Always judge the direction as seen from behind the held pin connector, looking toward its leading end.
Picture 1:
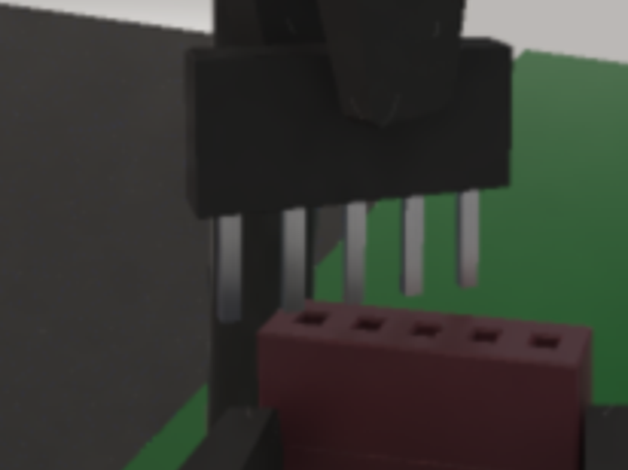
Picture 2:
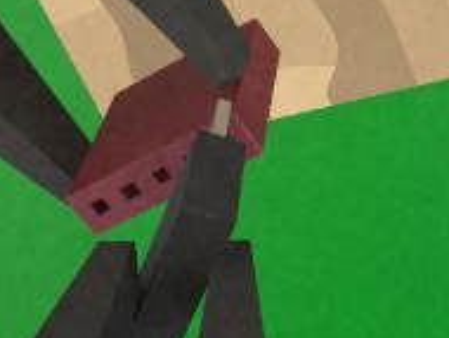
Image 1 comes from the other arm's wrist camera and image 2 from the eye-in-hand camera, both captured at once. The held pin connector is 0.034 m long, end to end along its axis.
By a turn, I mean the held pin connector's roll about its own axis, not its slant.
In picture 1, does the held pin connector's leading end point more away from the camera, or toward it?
away
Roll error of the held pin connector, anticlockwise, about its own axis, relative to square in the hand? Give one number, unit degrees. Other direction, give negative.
-22
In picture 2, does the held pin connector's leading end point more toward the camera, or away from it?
away
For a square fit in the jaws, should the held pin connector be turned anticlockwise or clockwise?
anticlockwise
